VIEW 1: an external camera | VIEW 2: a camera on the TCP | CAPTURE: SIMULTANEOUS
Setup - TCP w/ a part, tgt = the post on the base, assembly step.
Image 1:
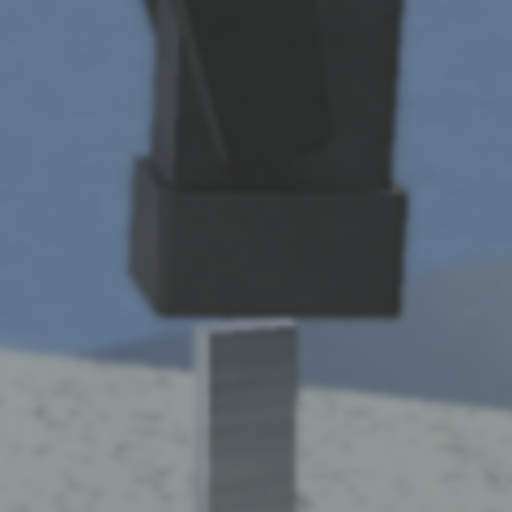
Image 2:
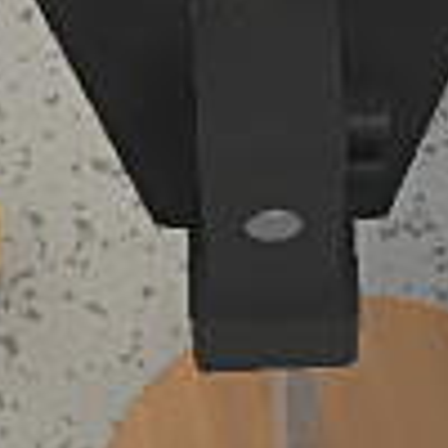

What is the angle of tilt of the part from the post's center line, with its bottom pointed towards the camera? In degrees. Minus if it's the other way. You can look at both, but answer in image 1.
1
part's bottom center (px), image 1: (261, 298)
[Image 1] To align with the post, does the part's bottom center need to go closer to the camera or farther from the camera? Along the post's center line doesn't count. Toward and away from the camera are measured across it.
farther
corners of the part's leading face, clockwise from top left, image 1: (124, 275), (361, 277), (405, 321), (154, 320)
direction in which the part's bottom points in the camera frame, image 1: [-0.06, 0.97, 0.23]
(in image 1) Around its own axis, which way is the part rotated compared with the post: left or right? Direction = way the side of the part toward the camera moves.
left
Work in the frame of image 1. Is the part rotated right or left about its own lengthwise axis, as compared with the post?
left
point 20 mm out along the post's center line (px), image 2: (285, 148)
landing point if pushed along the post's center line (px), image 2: (272, 289)
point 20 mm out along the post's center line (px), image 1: (250, 46)
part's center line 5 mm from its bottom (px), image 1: (265, 229)
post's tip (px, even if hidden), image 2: (289, 280)
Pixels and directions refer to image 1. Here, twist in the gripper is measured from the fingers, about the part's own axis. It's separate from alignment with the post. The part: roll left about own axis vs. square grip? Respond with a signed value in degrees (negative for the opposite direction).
0
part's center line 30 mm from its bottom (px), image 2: (268, 76)
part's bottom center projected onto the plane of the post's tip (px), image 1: (261, 329)
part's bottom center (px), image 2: (272, 276)
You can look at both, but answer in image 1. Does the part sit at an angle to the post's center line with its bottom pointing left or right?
left
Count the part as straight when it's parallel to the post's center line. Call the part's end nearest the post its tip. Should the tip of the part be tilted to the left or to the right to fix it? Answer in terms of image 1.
The tip should be tilted to the right.
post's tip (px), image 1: (246, 324)
